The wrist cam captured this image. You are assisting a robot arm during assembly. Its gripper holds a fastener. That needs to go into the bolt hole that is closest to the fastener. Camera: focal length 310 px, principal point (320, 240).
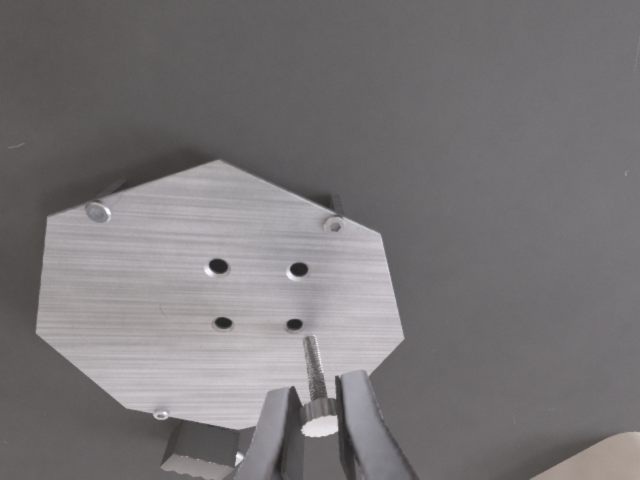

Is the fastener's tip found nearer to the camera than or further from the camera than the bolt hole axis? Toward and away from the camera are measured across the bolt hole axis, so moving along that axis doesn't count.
Further
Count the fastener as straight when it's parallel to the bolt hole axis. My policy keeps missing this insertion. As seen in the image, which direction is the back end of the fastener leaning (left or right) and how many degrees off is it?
Right, 6 degrees
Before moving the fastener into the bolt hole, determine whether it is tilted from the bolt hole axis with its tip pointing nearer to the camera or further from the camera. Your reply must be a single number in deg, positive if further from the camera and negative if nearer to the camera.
-5
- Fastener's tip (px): (309, 338)
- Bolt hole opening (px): (294, 326)
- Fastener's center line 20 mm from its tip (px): (317, 388)
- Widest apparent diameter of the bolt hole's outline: 17 px
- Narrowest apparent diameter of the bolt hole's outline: 12 px
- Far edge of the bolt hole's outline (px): (294, 332)
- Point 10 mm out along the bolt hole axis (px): (294, 347)
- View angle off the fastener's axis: 55°
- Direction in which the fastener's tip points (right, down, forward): [-0.17, -0.60, 0.78]
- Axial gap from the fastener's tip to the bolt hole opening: 3.7 mm
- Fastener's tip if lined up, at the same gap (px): (294, 333)
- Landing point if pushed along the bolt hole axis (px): (309, 331)
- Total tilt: 8°
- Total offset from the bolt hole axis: 6.6 mm
